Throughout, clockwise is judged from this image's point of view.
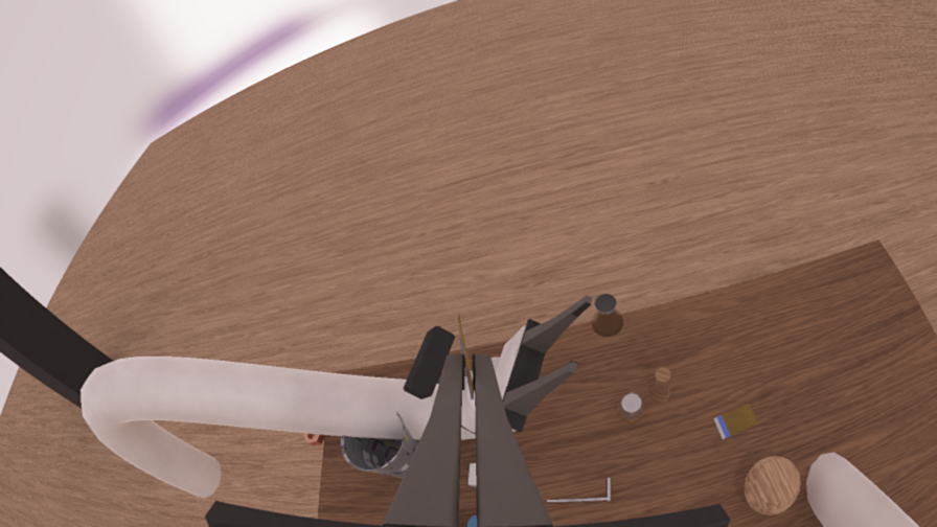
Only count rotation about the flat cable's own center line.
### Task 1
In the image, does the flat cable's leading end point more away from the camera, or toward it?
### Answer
Away
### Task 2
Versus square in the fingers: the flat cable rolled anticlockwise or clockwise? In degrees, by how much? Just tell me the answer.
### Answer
Anticlockwise, 11 degrees
